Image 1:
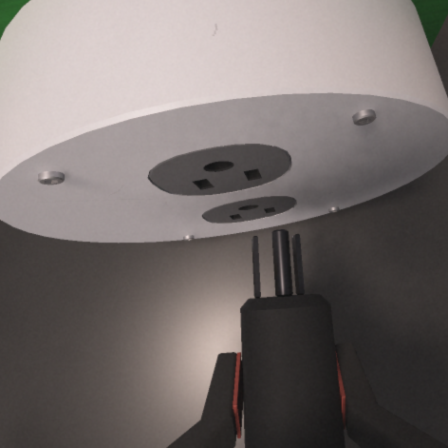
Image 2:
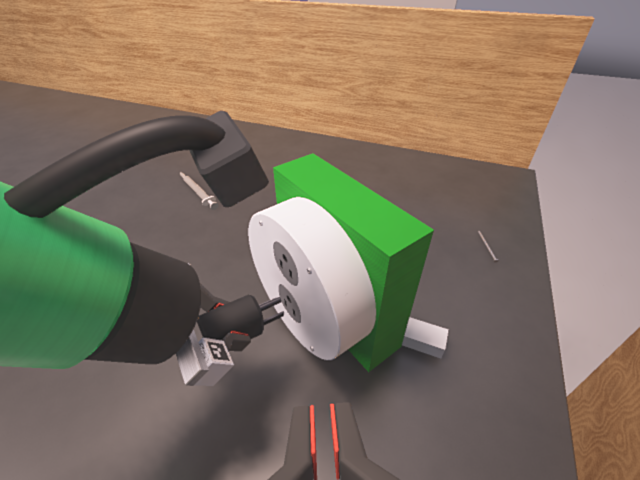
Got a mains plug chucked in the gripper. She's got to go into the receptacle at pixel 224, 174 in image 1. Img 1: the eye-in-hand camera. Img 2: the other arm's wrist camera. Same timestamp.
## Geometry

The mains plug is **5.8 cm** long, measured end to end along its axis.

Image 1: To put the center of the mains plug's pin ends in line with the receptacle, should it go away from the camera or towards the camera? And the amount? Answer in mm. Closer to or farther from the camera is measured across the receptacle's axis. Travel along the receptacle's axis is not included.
25.9 mm towards

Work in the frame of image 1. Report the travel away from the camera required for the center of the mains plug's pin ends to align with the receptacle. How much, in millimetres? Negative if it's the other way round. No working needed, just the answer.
-25.9

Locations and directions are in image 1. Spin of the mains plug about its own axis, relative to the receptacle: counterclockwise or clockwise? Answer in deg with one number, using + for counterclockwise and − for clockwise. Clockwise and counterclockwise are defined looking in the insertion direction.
-11.5

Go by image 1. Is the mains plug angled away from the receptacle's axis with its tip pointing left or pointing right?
Right

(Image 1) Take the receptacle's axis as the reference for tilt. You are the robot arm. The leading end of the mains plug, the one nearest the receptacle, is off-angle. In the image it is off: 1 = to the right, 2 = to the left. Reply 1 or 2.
1
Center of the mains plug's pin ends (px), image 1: (277, 233)
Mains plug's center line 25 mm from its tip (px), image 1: (283, 324)
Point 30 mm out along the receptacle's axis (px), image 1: (242, 305)
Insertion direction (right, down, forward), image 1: [-0.18, -0.93, 0.32]
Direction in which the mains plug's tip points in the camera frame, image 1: [-0.07, -0.95, 0.31]
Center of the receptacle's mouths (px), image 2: (285, 264)
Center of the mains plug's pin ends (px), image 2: (280, 303)
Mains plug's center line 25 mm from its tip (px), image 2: (248, 317)
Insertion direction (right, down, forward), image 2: [0.80, -0.40, 0.45]
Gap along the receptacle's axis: 12.4 mm
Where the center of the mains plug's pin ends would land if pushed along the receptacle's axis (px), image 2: (294, 295)
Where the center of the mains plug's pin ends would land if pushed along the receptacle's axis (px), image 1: (270, 193)

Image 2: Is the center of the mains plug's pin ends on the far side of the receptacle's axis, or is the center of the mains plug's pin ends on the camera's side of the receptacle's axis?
Far side

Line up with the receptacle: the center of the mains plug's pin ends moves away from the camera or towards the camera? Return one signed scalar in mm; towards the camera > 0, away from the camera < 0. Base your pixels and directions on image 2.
15.7
